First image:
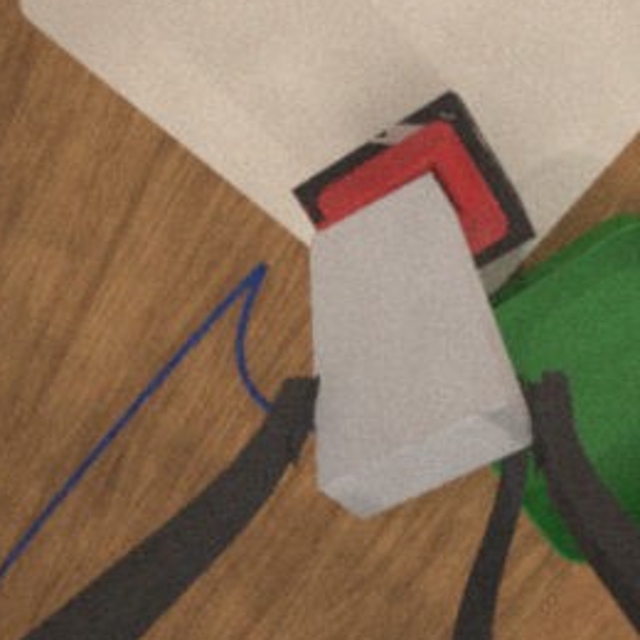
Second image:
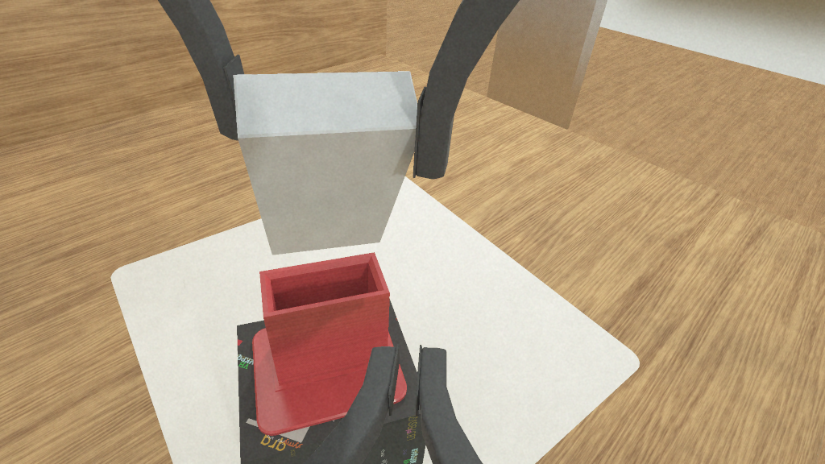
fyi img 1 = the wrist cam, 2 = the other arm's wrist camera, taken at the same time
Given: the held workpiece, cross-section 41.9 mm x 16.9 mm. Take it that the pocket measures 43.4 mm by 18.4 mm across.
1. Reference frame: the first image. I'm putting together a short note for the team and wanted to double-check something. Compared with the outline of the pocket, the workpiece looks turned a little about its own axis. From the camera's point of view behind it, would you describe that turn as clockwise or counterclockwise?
Clockwise
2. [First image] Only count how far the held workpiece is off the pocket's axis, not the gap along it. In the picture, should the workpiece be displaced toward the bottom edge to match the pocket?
Yes
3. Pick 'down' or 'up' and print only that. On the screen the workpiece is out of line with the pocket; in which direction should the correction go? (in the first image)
down
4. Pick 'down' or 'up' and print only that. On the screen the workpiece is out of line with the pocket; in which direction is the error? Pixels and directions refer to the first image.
up
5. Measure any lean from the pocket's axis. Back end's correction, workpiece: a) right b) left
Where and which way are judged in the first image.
b
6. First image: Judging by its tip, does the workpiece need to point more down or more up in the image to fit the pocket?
down
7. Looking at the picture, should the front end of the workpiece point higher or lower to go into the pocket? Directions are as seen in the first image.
lower
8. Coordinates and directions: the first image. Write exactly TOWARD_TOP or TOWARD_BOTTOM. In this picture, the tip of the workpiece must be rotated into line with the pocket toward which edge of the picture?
TOWARD_BOTTOM
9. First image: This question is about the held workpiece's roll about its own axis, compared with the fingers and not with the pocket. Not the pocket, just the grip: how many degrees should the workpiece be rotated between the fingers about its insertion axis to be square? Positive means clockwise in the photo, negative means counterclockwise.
25.4°
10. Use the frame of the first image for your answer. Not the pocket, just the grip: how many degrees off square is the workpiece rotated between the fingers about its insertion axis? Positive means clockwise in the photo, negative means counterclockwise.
-25.4°
